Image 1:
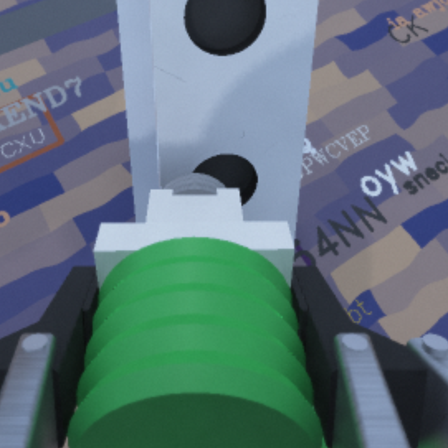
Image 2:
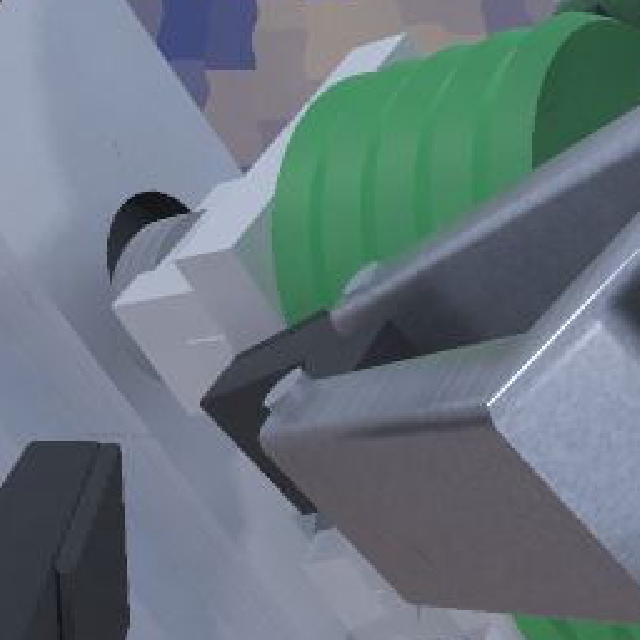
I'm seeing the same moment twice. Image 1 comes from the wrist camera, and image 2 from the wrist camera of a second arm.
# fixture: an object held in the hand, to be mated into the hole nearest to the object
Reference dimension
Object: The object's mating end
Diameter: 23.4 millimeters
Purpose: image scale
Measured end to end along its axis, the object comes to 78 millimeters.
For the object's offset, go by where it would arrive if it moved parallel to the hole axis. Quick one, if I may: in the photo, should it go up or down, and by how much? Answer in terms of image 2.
Up, 5.0 mm
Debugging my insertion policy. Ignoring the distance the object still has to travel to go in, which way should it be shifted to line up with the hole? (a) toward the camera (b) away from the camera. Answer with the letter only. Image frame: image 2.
b
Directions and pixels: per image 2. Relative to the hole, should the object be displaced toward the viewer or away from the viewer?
Away from the viewer
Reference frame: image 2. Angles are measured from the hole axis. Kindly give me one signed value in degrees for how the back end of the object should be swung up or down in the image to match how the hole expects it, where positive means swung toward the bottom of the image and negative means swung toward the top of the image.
-5°
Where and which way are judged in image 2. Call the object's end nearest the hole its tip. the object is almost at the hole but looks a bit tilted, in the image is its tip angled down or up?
its tip is angled up.
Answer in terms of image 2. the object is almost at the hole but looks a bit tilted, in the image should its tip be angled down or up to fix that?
its tip should be angled down.
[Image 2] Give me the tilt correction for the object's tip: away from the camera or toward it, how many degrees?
Toward the camera, 7°
